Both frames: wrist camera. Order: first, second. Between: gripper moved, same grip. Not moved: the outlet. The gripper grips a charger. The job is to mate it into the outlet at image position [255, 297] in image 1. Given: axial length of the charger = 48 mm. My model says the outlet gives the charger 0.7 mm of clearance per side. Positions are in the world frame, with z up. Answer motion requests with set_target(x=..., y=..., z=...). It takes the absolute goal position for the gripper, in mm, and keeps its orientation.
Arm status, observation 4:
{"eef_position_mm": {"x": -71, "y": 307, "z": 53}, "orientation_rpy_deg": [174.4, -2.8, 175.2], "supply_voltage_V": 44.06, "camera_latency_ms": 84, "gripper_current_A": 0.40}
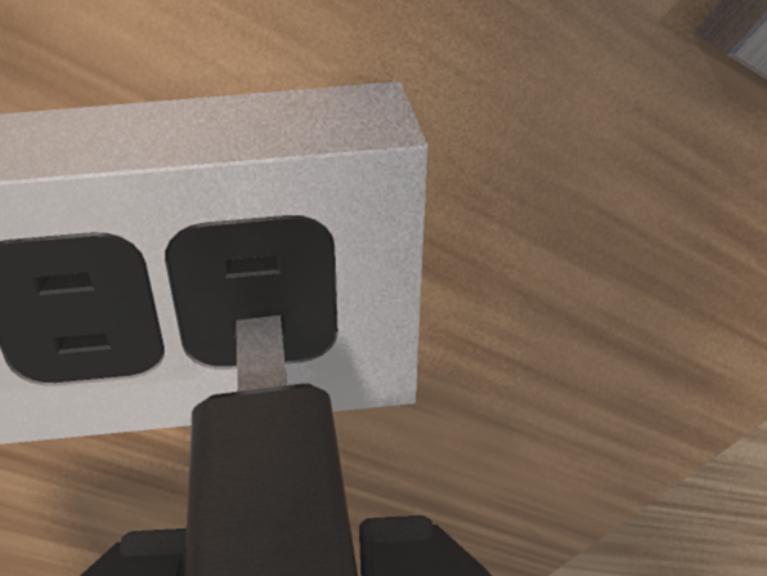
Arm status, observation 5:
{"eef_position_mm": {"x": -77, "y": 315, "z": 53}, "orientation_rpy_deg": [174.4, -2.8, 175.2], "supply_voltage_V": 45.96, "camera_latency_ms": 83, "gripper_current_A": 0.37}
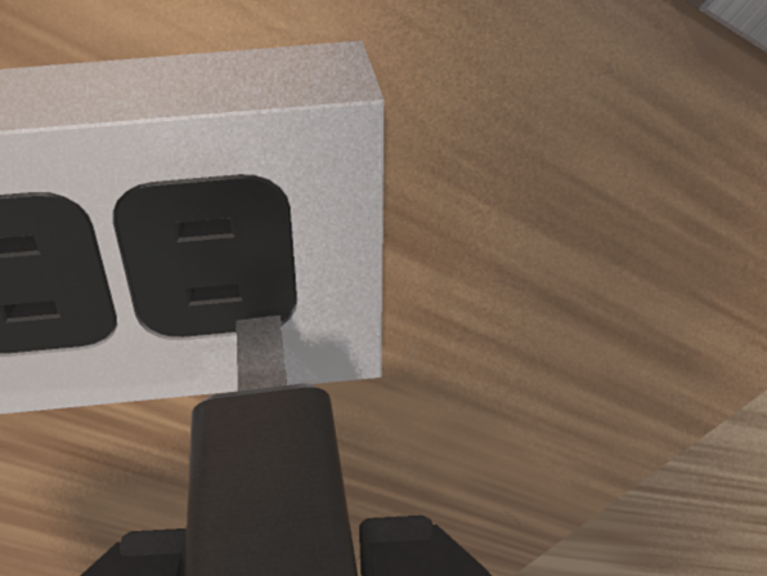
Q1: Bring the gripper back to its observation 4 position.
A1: set_target(x=-71, y=307, z=53)
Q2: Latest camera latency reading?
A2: 83 ms
